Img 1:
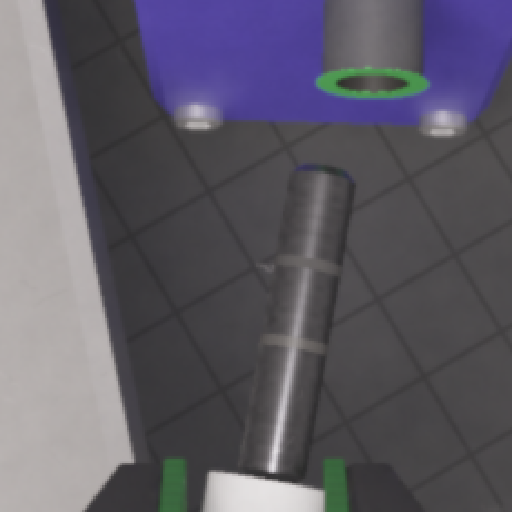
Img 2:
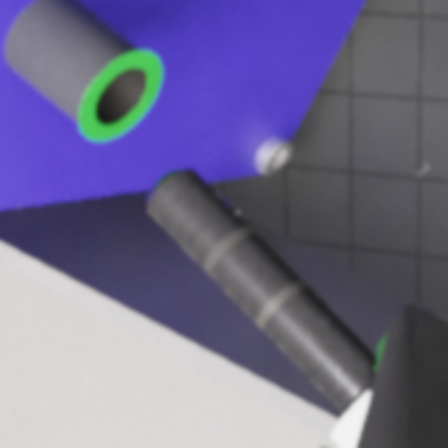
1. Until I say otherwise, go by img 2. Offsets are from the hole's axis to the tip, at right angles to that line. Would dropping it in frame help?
No

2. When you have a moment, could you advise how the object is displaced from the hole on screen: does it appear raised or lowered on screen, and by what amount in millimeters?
Lowered, 4.0 mm

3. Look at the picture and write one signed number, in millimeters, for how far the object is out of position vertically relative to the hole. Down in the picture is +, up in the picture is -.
+4.0 mm

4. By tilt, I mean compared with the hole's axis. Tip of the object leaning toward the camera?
Yes

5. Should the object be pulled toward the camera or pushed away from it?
pulled

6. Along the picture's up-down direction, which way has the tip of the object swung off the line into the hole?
Upward
